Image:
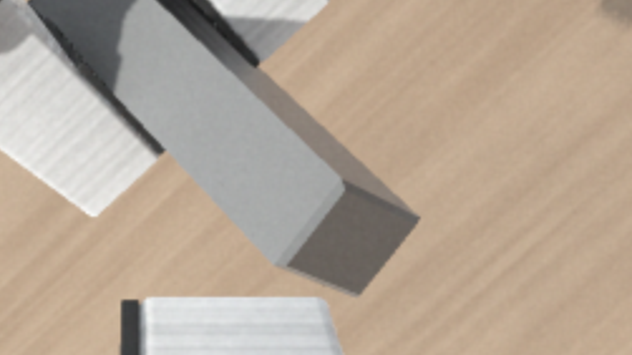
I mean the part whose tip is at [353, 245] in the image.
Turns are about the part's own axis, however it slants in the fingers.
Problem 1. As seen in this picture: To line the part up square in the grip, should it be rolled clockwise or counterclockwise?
Clockwise
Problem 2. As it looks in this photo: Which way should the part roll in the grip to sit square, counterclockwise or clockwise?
Clockwise
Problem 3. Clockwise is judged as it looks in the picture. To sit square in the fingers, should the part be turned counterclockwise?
No
